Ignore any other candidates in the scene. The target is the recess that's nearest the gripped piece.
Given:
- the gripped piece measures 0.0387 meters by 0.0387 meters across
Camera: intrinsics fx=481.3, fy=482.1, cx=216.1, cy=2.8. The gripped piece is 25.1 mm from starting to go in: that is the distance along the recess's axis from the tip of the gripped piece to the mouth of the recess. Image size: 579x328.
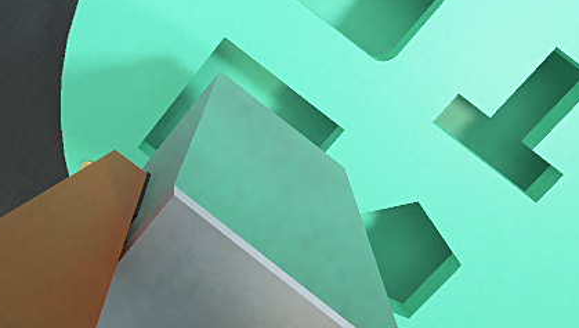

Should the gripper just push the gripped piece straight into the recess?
Yes. It's lined up and straight, so slide it straight in.
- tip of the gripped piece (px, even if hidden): [234, 174]
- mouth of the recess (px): [238, 139]
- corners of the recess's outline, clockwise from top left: [224, 36], [344, 130], [251, 237], [137, 147]
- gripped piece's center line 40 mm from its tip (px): [217, 284]
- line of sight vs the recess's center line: 22.9 deg
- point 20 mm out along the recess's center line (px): [233, 169]
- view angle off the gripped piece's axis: 26.7 deg
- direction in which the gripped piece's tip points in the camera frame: [0.11, -0.12, 0.99]
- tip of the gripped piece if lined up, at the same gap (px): [232, 178]
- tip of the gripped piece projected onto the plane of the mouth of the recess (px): [240, 136]
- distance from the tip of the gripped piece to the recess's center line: 1.2 mm
